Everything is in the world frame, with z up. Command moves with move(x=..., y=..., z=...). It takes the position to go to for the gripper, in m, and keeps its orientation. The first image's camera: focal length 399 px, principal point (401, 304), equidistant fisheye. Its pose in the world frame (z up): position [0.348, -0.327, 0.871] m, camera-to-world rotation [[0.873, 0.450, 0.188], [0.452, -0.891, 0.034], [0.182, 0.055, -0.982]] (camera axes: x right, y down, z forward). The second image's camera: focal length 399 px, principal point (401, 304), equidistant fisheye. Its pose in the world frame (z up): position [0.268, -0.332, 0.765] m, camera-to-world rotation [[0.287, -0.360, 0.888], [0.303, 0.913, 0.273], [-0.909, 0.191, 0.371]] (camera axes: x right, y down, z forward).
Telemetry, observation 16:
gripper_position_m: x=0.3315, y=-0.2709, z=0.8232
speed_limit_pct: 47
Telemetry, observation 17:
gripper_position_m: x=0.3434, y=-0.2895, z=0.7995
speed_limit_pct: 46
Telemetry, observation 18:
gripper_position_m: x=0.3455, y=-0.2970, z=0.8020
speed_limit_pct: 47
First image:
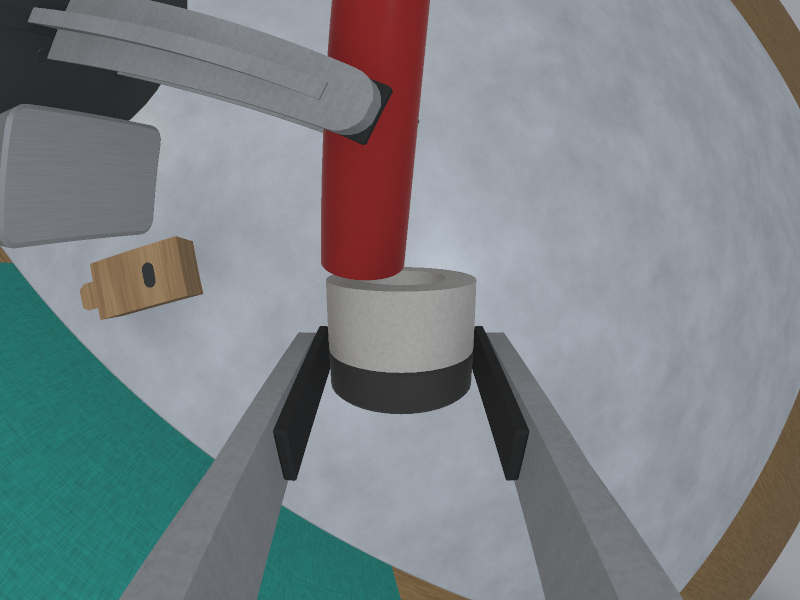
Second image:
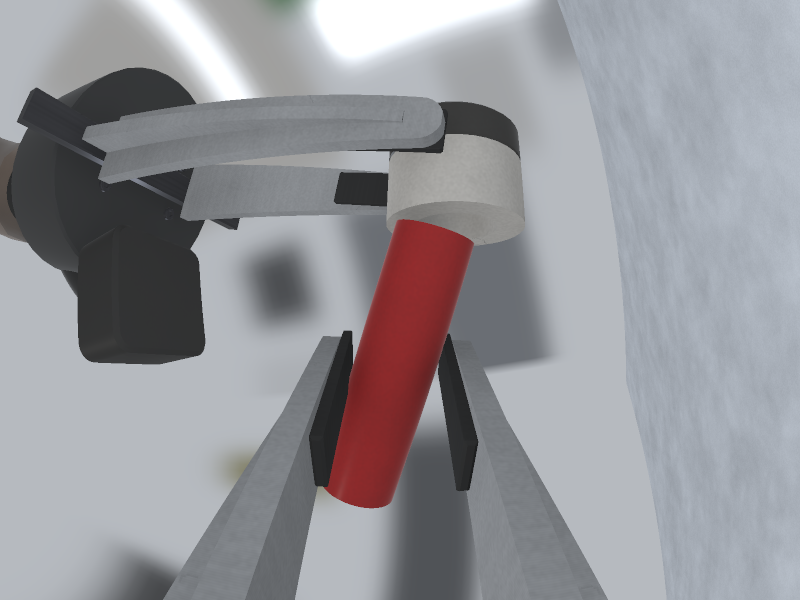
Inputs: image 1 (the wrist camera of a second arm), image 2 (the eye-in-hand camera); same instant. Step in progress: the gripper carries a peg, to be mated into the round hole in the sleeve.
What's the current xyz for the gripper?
x=0.3455, y=-0.2970, z=0.8020
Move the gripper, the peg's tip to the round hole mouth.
move(x=0.3548, y=-0.2958, z=0.7992)
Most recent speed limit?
47%
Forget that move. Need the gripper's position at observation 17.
x=0.3434, y=-0.2895, z=0.7995
